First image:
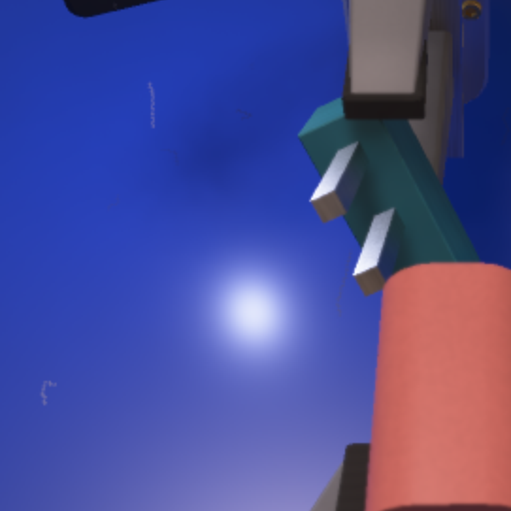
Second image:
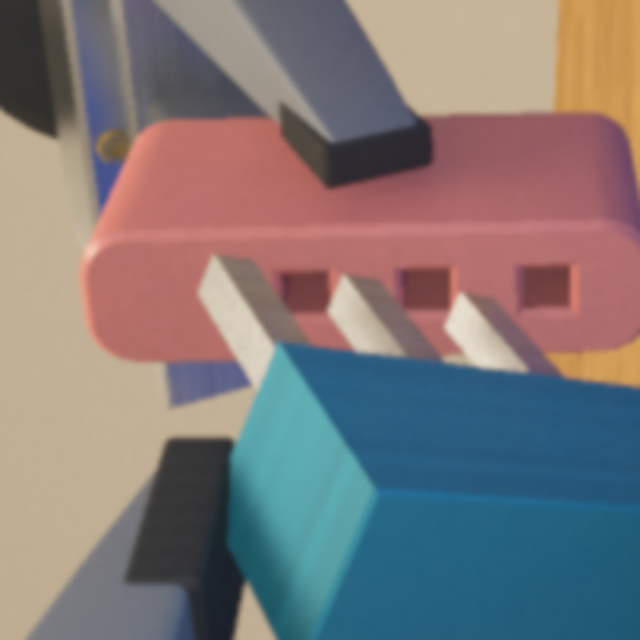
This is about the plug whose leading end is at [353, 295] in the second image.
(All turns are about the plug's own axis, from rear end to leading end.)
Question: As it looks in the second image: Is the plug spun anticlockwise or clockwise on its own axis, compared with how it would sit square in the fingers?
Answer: Clockwise
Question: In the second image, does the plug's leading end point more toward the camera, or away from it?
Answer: Away
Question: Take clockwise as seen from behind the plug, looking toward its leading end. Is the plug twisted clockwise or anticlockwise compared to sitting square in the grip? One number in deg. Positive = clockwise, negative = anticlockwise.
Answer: 26.5
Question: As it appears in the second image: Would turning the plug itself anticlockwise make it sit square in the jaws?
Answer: Yes
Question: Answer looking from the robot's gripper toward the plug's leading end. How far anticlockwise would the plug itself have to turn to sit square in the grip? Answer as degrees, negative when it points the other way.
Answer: 26.5
